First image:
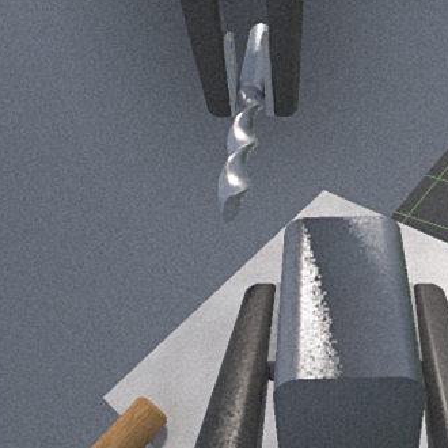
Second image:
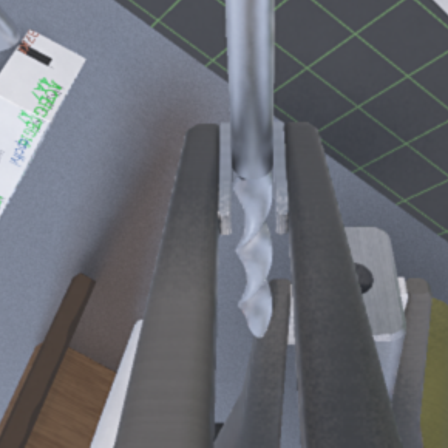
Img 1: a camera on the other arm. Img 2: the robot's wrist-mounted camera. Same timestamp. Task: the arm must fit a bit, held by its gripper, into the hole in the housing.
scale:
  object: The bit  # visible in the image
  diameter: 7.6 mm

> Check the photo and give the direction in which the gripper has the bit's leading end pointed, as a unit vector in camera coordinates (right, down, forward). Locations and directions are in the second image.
[0.01, 0.77, 0.64]

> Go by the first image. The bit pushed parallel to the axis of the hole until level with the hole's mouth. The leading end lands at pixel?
(228, 221)

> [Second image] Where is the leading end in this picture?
(255, 323)

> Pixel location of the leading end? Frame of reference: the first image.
(231, 208)

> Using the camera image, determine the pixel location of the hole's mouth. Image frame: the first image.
(348, 273)

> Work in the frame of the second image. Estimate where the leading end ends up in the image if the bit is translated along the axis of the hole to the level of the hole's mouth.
(255, 334)

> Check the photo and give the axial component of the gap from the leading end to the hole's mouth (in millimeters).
4.6 mm

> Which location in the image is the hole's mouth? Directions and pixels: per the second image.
(354, 278)

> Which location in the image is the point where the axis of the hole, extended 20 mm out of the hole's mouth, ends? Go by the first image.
(345, 218)

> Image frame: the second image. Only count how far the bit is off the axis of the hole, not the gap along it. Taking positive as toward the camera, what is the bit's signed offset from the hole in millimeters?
+17.6 mm

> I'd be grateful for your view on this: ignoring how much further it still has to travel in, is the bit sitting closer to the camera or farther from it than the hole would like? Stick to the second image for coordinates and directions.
closer

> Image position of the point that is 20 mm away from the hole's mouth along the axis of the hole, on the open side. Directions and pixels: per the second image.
(360, 225)

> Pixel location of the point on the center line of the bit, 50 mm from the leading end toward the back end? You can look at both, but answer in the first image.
(250, 97)

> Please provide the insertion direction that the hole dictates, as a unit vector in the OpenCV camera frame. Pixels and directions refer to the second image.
[0.01, 0.77, 0.64]

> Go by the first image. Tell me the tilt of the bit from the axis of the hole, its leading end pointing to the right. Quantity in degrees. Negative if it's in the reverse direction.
0

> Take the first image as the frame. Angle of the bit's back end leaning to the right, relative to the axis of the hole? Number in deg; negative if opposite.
0
